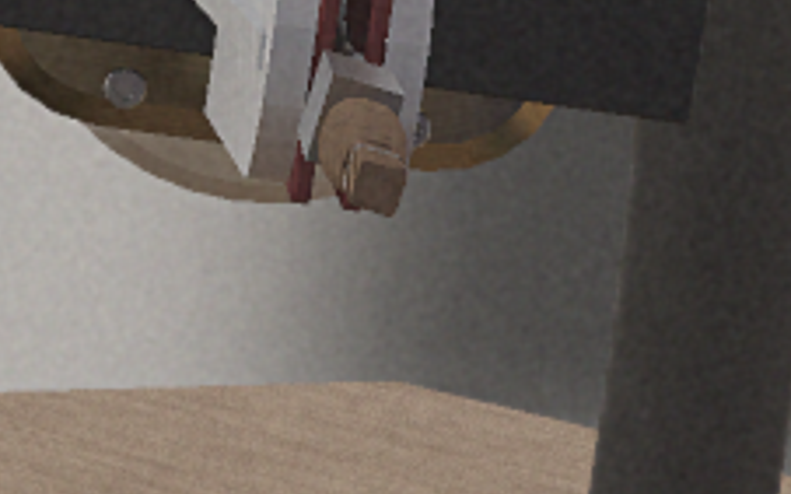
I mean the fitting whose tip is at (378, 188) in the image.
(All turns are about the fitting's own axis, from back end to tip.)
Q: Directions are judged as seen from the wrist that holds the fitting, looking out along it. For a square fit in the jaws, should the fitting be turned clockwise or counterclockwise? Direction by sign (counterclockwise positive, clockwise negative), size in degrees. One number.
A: -9

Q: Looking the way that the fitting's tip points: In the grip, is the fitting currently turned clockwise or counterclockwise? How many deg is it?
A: counterclockwise, 9°
